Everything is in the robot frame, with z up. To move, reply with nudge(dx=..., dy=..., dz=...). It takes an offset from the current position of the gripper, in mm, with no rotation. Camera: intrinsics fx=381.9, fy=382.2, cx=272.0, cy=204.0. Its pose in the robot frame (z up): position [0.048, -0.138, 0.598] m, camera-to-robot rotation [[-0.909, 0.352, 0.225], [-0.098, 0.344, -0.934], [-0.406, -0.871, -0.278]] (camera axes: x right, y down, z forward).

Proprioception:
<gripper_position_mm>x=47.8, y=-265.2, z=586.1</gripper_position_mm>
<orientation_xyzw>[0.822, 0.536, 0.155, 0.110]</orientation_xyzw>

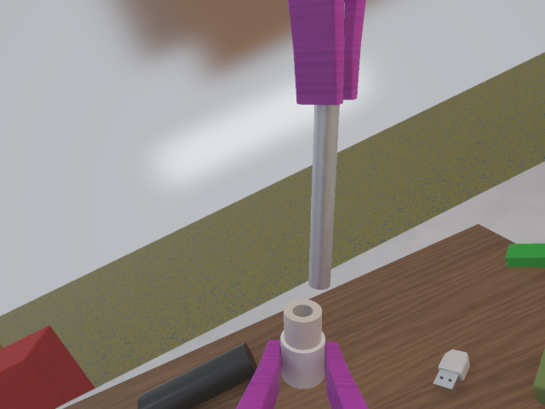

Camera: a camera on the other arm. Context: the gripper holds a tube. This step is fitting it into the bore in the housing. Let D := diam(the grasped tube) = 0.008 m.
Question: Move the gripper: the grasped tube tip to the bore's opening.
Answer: nudge(dx=12.2, dy=-7.1, dz=-13.0)
